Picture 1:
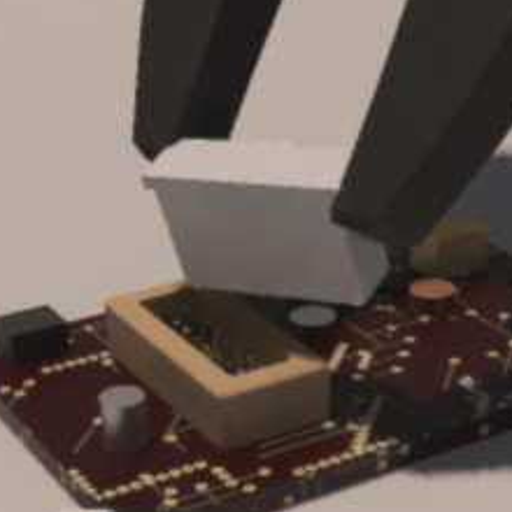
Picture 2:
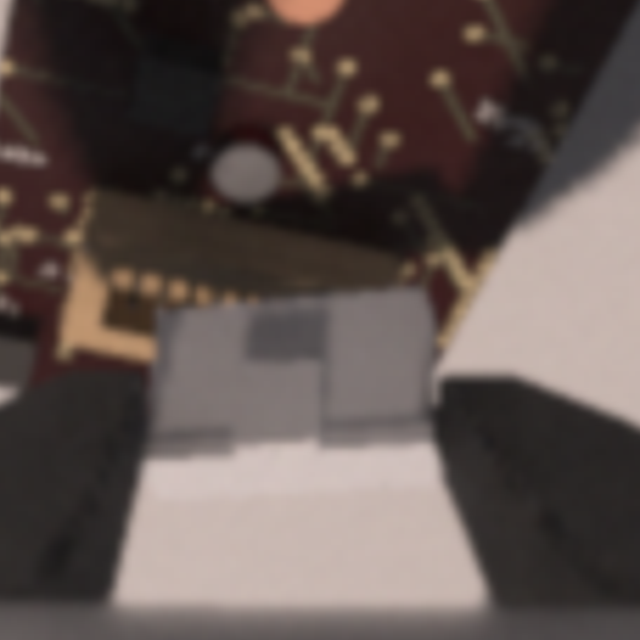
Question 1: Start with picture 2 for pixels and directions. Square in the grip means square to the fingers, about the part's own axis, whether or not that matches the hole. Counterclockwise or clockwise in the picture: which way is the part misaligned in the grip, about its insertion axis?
counterclockwise
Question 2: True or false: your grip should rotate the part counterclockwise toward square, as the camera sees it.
False
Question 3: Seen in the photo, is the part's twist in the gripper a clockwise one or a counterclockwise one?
It's a counterclockwise twist.
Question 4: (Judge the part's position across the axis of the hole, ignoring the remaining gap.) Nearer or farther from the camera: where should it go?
farther
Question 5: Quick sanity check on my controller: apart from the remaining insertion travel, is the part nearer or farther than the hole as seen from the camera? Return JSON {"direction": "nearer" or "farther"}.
{"direction": "nearer"}
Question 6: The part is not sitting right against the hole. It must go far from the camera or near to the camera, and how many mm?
Far from the camera, by 7.6 mm.
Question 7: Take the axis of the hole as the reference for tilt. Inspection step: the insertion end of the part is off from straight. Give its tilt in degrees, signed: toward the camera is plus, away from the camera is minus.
15°
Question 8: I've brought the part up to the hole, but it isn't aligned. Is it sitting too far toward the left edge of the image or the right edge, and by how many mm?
The right edge, 6.9 mm
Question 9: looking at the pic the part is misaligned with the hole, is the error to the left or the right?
to the right
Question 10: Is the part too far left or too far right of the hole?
right
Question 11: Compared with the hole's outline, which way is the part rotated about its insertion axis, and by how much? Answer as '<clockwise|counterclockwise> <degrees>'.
counterclockwise 30
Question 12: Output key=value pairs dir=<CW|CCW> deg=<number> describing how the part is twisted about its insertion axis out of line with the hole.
dir=CCW deg=30
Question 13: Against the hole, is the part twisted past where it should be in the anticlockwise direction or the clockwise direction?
anticlockwise
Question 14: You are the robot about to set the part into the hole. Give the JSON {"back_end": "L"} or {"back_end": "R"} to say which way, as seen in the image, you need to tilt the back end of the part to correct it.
{"back_end": "R"}
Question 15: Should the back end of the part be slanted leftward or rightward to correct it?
It should be slanted rightward.
